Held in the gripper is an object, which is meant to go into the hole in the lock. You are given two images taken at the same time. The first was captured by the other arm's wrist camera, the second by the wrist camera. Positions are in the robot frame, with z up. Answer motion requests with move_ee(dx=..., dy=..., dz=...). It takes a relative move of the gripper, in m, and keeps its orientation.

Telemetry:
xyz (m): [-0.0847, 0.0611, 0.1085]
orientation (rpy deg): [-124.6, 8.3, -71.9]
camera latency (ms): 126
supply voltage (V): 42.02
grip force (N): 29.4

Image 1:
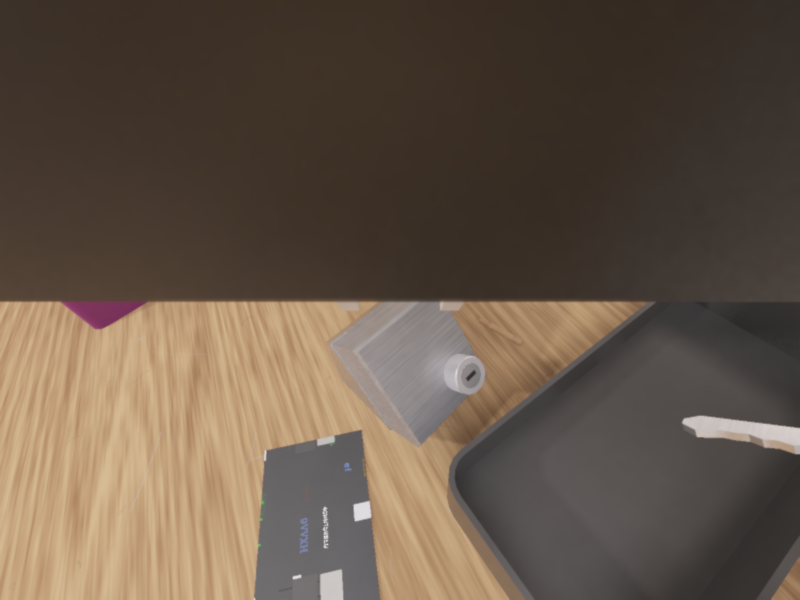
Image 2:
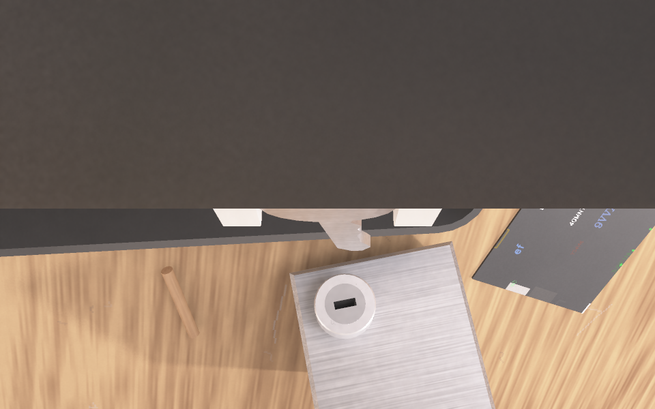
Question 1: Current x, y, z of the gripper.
[-0.0847, 0.0611, 0.1085]
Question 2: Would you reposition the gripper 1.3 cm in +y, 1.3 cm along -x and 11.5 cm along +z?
move_ee(dx=-0.0130, dy=0.0130, dz=0.1150)
